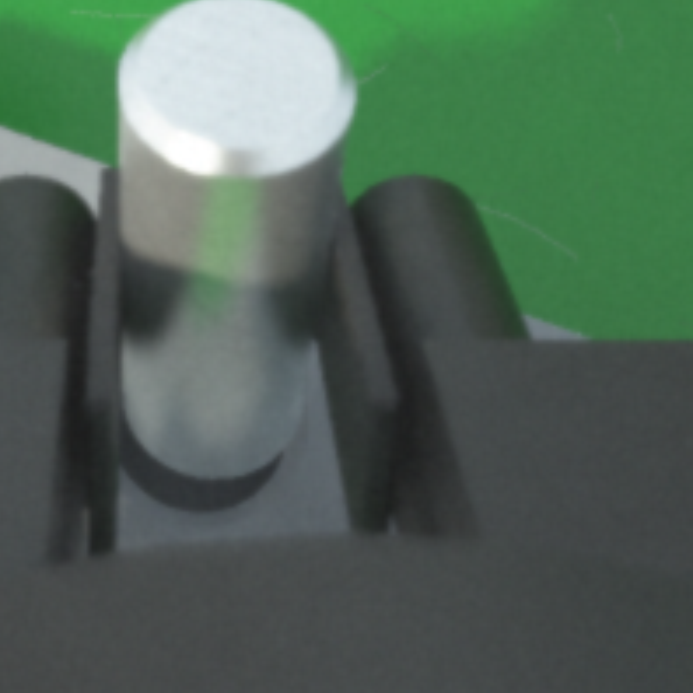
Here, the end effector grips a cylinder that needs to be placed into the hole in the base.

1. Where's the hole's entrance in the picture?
(199, 415)
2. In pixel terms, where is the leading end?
(212, 399)
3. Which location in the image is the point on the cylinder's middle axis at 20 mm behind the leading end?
(222, 273)
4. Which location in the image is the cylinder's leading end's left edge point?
(138, 388)
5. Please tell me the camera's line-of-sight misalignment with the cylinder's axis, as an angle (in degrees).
28°
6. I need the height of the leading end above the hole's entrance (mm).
3.5 mm
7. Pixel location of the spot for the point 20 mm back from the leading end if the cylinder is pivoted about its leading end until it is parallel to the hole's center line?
(228, 294)
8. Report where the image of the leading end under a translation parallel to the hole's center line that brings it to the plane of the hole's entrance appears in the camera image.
(209, 415)
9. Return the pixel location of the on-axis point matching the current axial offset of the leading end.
(202, 400)
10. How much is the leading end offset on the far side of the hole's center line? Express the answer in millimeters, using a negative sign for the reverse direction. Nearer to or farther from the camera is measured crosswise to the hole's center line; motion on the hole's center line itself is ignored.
0.2
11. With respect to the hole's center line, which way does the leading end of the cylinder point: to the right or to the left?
right
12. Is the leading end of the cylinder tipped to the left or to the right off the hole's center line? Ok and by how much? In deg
right, 2°
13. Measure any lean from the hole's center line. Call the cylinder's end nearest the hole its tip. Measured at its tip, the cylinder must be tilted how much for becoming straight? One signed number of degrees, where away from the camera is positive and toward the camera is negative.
+5°
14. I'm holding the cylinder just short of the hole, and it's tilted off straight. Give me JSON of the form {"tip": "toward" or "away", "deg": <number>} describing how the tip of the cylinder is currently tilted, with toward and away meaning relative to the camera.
{"tip": "toward", "deg": 5}
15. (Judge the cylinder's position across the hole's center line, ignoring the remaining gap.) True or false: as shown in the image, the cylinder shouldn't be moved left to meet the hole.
False
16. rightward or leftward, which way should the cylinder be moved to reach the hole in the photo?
leftward
